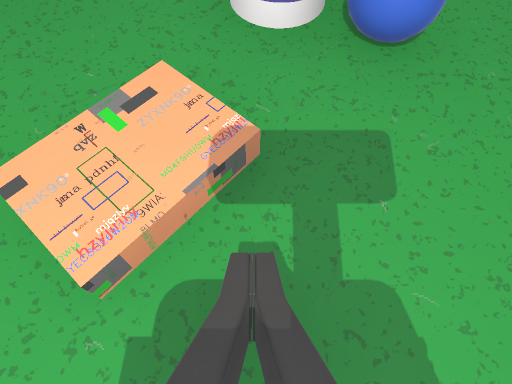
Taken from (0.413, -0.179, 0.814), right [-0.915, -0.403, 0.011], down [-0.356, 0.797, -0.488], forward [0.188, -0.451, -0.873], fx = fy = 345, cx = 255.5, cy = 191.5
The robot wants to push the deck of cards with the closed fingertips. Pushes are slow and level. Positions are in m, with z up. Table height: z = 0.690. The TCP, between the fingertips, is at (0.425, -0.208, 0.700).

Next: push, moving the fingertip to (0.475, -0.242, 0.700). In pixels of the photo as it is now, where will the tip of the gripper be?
(174, 150)

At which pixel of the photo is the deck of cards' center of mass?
(135, 164)

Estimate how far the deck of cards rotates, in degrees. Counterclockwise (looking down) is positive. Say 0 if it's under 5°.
25
